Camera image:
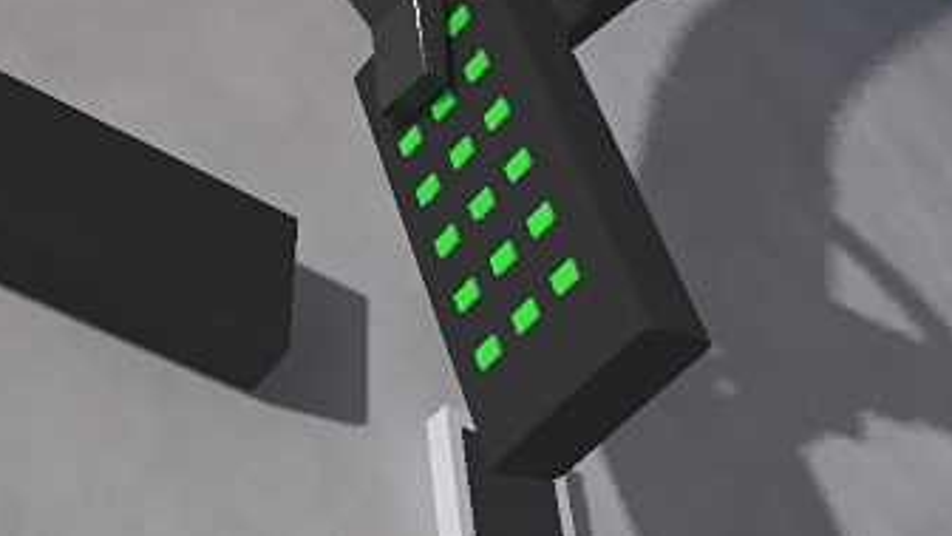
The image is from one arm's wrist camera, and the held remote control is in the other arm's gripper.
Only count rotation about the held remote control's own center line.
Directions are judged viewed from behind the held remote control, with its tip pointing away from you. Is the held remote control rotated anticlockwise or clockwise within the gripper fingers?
anticlockwise
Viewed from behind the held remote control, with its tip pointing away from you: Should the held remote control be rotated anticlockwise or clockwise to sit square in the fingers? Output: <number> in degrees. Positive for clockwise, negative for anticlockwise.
+8.2
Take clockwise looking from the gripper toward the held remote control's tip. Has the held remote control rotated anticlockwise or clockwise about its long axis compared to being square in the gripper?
anticlockwise
